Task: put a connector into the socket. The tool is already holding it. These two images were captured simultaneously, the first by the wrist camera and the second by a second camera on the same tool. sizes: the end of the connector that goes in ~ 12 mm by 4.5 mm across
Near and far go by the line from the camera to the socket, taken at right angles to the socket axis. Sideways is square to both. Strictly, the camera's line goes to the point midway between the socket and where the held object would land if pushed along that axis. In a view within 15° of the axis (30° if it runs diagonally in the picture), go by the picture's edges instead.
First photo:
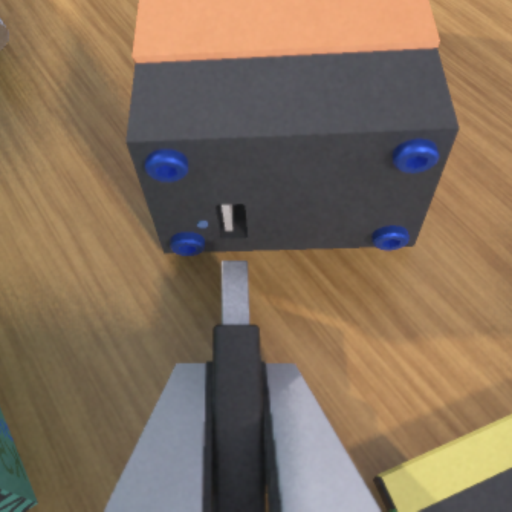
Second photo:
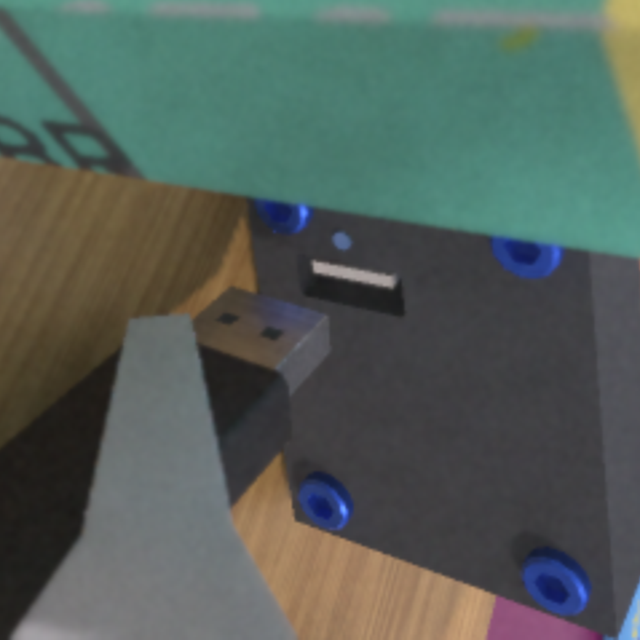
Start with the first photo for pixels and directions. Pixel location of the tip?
x=234, y=274

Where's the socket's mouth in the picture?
x=232, y=222

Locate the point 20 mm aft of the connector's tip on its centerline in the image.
x=236, y=390

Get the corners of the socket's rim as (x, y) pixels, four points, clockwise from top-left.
x=214, y=204, x=245, y=203, x=248, y=238, x=220, y=238

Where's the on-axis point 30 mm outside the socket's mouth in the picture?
x=233, y=393

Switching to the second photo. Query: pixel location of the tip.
x=279, y=317

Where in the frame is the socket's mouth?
x=348, y=284

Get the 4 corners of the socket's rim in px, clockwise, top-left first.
x=295, y=253, x=400, y=273, x=405, y=318, x=301, y=295

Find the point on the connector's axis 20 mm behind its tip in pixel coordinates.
x=168, y=426

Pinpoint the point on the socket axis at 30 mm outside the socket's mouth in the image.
x=191, y=444

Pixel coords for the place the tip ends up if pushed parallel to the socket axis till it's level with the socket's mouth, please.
x=319, y=279

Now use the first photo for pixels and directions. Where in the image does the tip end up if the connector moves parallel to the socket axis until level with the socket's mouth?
x=233, y=231

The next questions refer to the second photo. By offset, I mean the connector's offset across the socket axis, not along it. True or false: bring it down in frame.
True

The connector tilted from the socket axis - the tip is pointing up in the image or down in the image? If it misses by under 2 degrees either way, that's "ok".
ok

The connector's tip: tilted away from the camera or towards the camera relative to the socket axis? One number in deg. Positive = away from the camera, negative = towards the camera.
-0.3

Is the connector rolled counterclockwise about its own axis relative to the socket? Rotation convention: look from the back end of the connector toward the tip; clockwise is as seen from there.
No

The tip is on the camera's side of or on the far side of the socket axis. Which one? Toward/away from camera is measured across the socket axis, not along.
Far side

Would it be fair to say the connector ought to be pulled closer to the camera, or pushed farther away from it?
pulled

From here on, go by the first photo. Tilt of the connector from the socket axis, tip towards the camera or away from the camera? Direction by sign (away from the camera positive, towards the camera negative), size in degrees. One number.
0.0
